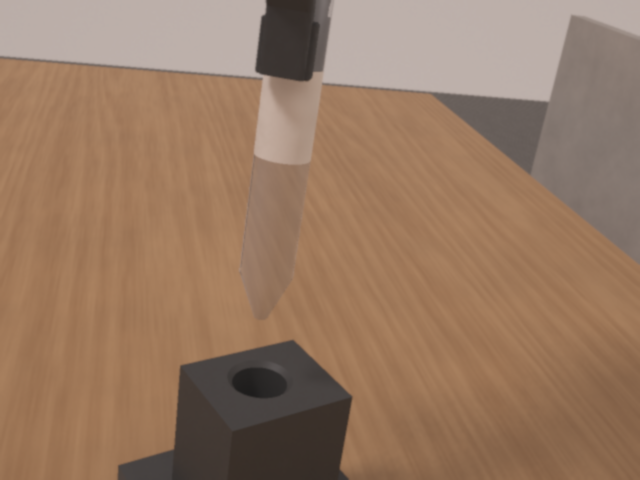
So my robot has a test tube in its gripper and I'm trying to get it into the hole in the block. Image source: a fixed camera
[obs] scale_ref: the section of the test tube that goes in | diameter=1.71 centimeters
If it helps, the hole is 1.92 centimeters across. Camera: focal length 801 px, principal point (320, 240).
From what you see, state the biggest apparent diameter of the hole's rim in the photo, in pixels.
55 px
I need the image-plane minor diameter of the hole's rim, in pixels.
32 px
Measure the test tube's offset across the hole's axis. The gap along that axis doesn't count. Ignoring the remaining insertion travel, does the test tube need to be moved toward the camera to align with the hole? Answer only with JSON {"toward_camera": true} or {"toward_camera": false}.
{"toward_camera": false}
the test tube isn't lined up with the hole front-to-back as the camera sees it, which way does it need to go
back, away from the camera
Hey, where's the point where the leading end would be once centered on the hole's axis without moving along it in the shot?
(268, 308)
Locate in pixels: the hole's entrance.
(260, 378)
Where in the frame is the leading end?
(260, 317)
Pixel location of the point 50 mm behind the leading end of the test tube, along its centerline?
(280, 168)
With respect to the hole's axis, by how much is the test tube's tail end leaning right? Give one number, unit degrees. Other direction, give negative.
1
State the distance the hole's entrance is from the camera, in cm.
28.1 cm
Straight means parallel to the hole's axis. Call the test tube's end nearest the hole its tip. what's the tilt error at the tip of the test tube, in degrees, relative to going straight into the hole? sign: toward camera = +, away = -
+4°
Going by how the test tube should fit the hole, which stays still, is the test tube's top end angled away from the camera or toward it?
The top end is angled 4 degrees away from the camera.
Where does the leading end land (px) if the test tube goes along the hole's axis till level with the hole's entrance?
(252, 388)
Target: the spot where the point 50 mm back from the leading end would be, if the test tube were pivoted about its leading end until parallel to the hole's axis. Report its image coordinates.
(277, 171)
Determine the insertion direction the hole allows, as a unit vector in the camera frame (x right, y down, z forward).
[-0.13, 0.90, 0.41]
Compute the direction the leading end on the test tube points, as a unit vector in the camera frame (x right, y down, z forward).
[-0.15, 0.93, 0.34]
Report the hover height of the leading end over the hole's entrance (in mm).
27.9 mm
